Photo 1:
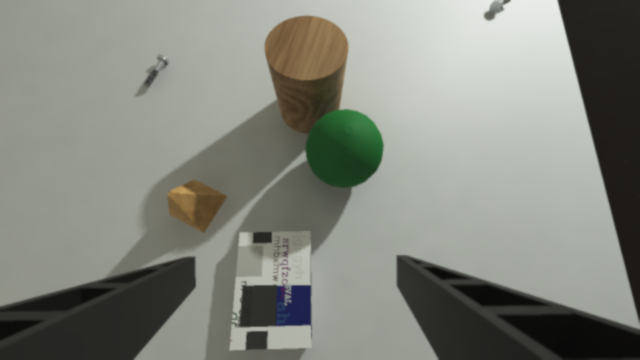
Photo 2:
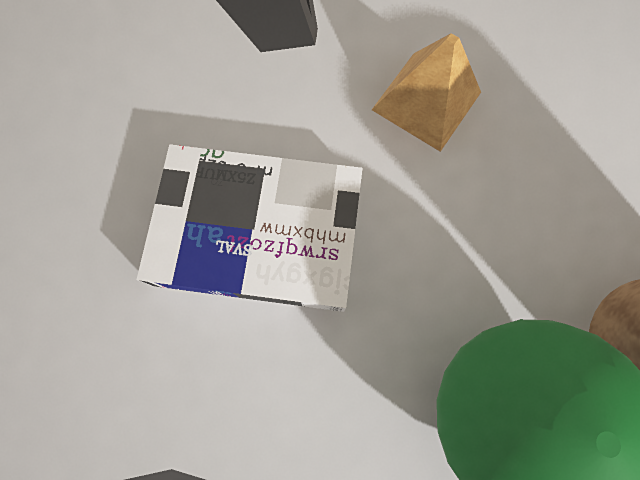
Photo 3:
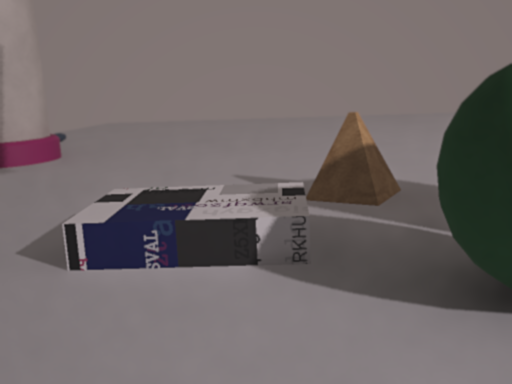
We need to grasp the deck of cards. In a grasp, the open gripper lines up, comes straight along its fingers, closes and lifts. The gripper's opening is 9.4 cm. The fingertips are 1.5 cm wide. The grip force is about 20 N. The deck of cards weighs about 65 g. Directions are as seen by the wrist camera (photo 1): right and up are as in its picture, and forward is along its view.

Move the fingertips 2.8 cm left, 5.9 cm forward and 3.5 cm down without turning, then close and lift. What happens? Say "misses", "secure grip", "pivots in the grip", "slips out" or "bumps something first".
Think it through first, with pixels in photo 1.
Open fingertips: (201, 286) and (330, 285)
Their height above the table: 2.9 cm
Way in: clear.
Between the pads: nothing. They close 1.0 cm short of it.
Answer: misses

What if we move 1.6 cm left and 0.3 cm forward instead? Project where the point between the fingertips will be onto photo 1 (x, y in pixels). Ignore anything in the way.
(263, 268)

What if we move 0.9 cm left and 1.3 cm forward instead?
(282, 261)
